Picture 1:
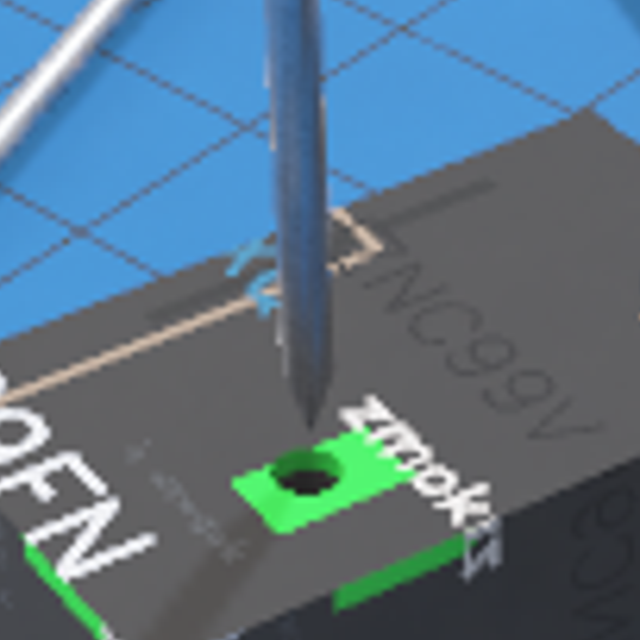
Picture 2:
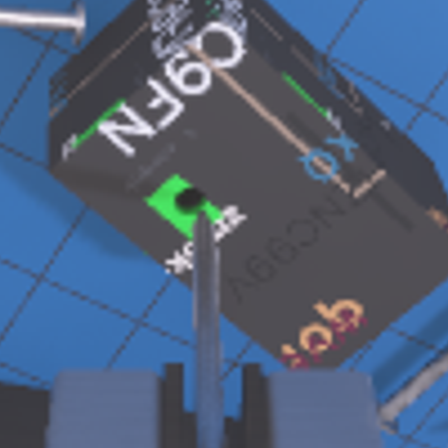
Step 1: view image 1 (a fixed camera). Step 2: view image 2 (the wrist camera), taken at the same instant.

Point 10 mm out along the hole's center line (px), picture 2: (195, 236)
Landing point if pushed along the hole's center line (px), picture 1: (311, 455)
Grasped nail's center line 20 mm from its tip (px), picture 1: (301, 205)
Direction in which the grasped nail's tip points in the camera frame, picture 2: [0.01, -0.45, 0.89]
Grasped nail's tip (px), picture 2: (202, 209)
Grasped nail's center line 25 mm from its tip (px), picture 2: (205, 302)

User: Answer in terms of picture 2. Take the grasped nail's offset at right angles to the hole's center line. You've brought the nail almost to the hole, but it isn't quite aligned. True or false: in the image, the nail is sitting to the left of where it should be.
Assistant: False
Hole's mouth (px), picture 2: (189, 201)
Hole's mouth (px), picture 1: (307, 471)
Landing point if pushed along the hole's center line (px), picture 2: (201, 201)

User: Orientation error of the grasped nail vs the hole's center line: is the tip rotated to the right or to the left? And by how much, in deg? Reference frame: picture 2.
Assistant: Right, 3.8 degrees

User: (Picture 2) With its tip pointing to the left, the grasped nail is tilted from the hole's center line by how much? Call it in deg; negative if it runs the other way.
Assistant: -3.8
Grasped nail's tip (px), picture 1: (310, 427)
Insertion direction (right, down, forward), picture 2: [-0.06, -0.45, 0.89]
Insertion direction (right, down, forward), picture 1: [0.00, 0.79, 0.62]

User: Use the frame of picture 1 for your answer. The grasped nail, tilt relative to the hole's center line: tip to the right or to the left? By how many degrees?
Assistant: Right, 0.7 degrees

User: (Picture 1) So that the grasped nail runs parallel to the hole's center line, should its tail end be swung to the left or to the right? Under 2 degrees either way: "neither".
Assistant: neither

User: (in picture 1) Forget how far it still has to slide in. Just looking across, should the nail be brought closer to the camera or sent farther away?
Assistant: closer

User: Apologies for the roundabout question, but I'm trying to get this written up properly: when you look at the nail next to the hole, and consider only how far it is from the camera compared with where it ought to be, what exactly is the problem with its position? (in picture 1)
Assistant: It's too far from the camera
